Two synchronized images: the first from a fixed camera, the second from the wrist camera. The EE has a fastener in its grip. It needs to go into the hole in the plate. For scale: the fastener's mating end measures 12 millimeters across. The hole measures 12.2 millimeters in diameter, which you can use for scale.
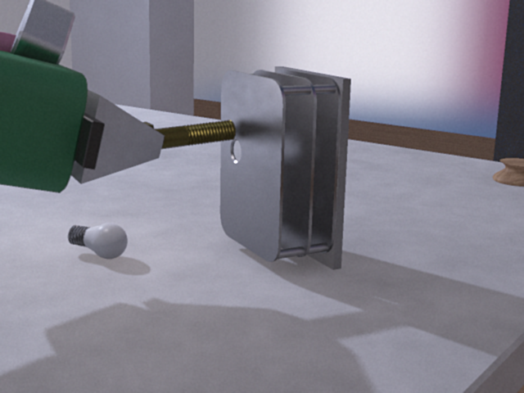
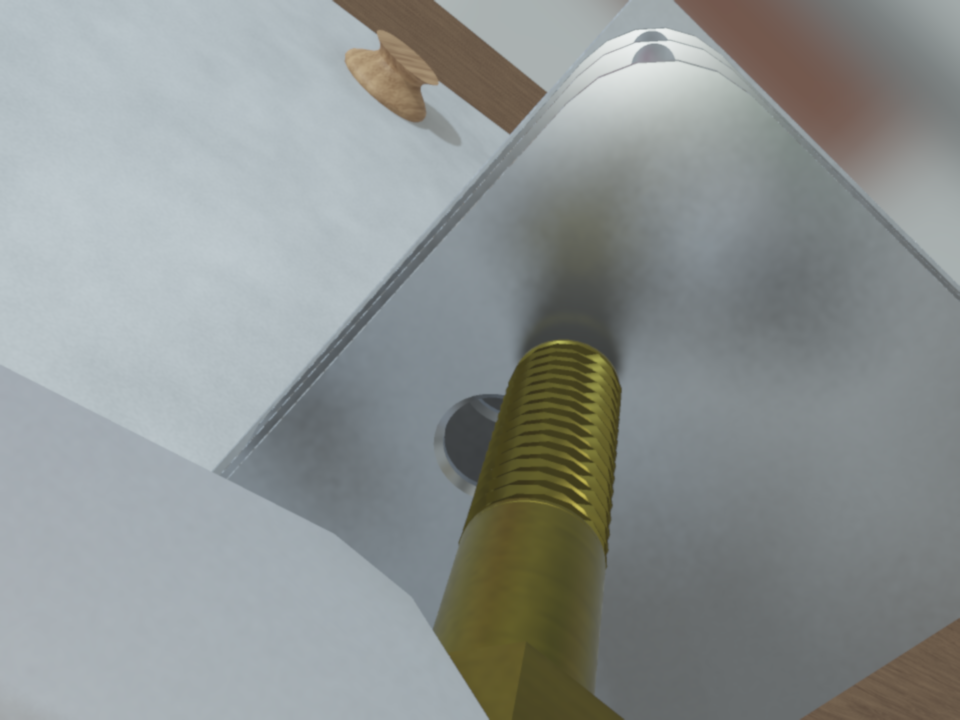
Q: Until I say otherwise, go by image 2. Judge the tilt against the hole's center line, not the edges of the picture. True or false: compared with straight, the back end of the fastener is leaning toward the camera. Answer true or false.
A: false

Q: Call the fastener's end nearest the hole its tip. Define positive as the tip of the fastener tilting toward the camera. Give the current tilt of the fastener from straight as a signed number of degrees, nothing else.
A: 3

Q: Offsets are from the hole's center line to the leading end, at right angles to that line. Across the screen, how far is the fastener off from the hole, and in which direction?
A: 6 mm to the right

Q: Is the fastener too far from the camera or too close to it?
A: Too close to the camera, by 11 mm.

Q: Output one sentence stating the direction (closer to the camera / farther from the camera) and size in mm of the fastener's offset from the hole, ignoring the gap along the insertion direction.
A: The fastener is 11 mm closer to the camera.
